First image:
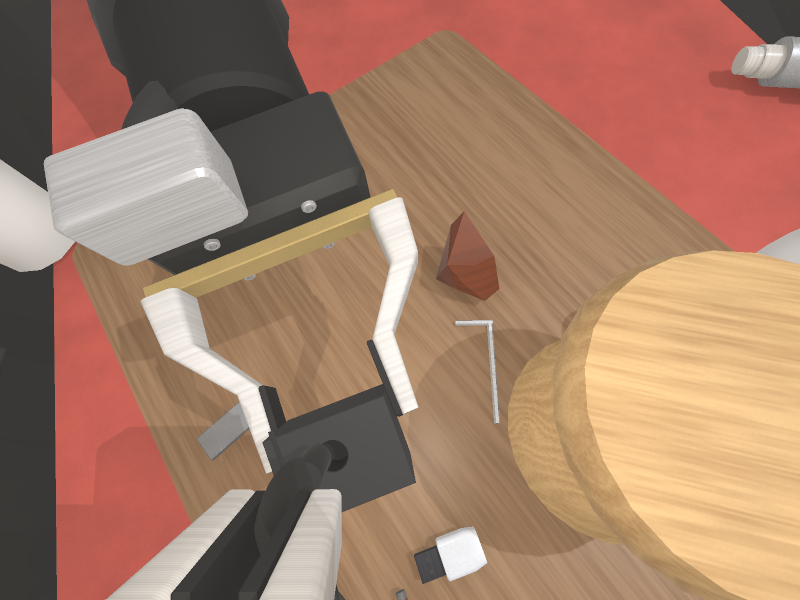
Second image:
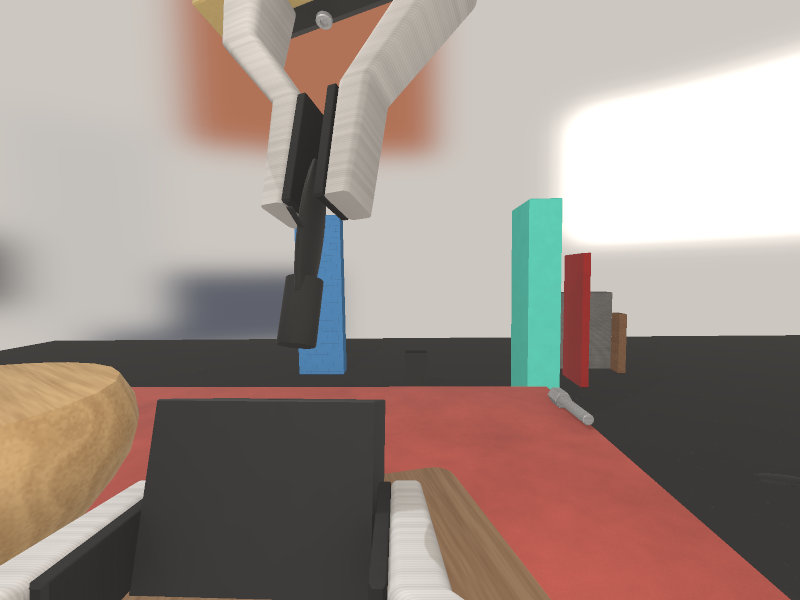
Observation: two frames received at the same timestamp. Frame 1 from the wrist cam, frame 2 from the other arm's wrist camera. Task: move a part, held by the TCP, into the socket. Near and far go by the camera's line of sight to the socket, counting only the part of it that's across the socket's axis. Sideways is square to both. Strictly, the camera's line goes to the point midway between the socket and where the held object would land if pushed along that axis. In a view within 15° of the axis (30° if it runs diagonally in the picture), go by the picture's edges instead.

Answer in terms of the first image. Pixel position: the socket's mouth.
(332, 456)
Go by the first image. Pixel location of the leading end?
(317, 457)
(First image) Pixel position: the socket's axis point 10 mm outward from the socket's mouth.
(326, 469)
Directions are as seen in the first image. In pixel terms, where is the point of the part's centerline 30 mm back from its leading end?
(278, 523)
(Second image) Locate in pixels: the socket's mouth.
(291, 399)
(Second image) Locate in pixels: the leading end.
(296, 345)
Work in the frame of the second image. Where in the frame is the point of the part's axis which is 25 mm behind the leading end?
(312, 219)
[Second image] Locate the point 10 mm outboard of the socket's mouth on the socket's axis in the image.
(294, 344)
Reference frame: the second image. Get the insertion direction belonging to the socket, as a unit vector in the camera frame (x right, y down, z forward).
[-0.01, 0.97, -0.23]
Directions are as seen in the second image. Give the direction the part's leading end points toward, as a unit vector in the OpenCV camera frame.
[-0.06, 0.96, -0.26]
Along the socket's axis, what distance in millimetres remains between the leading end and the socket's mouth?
9 mm
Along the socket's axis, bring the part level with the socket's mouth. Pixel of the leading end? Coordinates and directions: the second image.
(292, 399)
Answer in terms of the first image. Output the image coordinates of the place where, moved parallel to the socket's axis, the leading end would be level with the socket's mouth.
(323, 446)
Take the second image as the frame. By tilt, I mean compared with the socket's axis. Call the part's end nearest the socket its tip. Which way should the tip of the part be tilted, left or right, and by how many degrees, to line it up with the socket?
Right, 3 degrees
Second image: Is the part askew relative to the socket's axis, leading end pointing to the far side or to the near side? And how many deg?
near side, 1 degree
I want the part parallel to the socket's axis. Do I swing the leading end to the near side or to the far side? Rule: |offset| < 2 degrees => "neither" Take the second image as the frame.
neither
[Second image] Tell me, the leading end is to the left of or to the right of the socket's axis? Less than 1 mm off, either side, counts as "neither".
neither
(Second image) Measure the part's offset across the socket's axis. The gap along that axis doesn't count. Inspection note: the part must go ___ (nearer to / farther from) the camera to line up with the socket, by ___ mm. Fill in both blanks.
Farther from, 3 mm
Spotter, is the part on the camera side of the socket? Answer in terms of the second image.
Yes
